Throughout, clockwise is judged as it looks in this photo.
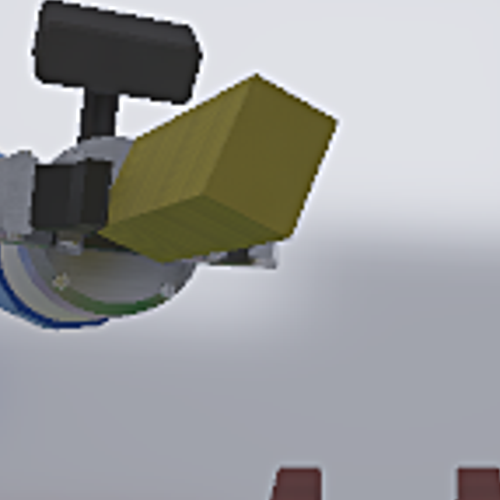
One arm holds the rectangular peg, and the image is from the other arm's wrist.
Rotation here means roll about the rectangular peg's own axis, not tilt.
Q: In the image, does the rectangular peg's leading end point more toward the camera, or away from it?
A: Toward
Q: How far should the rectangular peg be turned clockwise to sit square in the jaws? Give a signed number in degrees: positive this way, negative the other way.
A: -19
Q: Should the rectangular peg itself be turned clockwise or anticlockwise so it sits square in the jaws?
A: Anticlockwise
